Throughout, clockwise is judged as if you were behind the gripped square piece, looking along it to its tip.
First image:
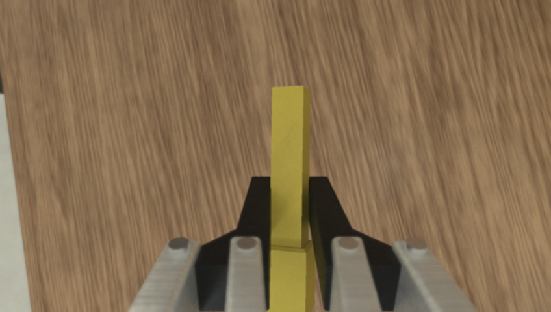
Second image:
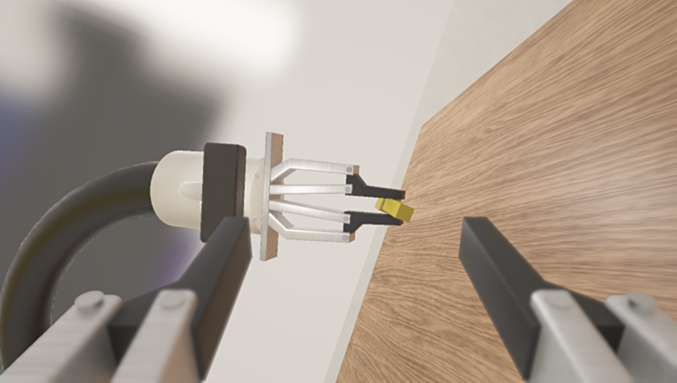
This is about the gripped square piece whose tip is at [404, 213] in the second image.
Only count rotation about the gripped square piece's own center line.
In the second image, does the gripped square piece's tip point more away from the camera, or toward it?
Toward
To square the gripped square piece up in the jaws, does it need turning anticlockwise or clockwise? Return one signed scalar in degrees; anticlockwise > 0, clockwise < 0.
-18
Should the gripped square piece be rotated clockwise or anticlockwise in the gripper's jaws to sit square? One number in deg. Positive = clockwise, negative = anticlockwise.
18
